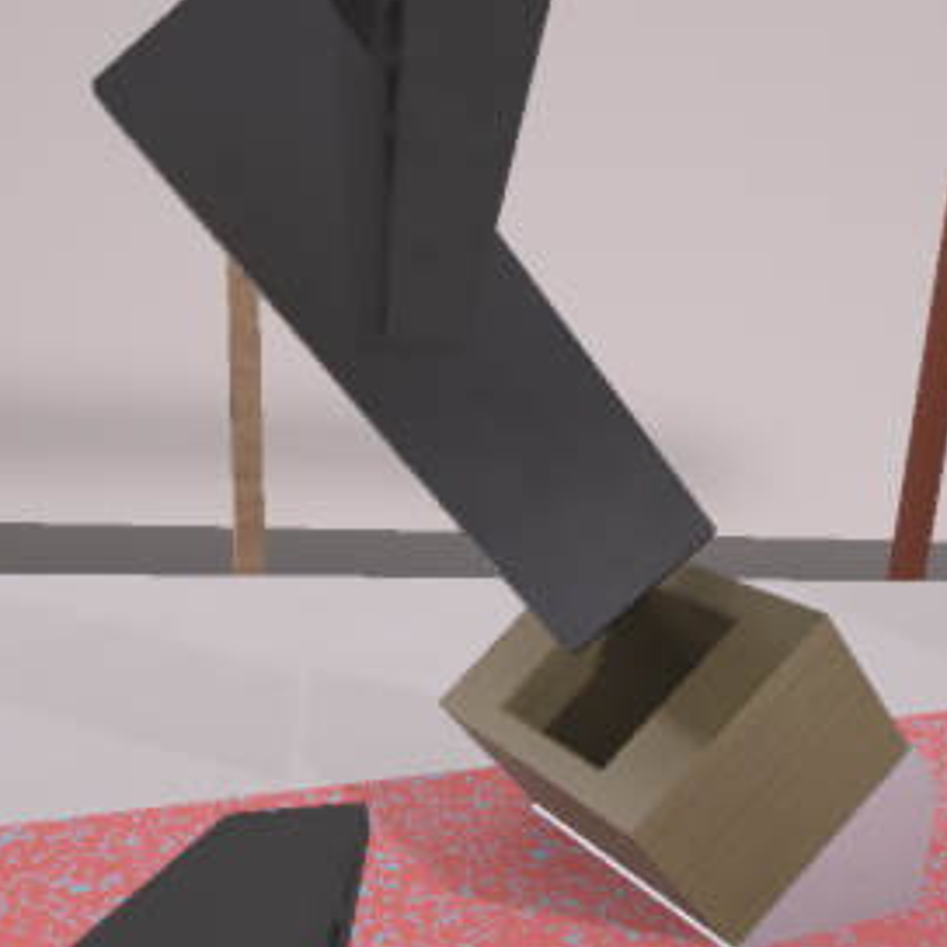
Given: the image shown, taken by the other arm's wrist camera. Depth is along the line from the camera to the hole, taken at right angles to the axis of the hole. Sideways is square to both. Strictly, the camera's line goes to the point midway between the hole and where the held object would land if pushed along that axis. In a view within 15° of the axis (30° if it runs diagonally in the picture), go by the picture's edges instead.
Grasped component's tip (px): (620,577)
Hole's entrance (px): (613,664)
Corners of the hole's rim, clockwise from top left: (625,572), (737,617), (600,768), (501,705)
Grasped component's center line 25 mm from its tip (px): (548,486)
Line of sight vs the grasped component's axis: 71°
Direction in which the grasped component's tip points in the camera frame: [0.60, 0.67, 0.43]
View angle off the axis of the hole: 55°
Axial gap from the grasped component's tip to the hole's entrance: 13.9 mm
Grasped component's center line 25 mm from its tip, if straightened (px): (556,492)
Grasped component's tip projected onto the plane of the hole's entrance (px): (653,621)

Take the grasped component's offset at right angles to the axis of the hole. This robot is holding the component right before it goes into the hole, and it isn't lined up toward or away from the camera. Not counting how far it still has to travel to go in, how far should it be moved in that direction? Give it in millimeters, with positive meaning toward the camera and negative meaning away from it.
+3.5 mm

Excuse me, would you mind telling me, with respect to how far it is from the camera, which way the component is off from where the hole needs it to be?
Too far from the camera

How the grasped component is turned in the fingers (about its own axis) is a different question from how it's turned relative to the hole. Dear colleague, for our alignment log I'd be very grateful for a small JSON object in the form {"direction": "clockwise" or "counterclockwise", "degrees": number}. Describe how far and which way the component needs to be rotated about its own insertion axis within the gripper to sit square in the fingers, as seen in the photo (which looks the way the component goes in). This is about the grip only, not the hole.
{"direction": "counterclockwise", "degrees": 9}

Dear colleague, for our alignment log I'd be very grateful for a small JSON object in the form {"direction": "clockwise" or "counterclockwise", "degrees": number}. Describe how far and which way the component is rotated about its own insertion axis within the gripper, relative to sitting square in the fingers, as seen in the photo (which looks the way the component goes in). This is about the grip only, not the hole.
{"direction": "clockwise", "degrees": 9}

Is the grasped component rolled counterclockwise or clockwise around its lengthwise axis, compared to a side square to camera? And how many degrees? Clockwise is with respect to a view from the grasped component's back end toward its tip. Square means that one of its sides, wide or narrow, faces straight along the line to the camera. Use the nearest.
5° counterclockwise

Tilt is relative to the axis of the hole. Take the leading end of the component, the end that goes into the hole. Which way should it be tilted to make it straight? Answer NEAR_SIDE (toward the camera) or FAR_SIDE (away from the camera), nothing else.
FAR_SIDE

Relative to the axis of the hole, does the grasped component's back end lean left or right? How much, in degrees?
1° left

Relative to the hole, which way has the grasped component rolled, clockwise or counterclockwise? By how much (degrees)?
11° clockwise
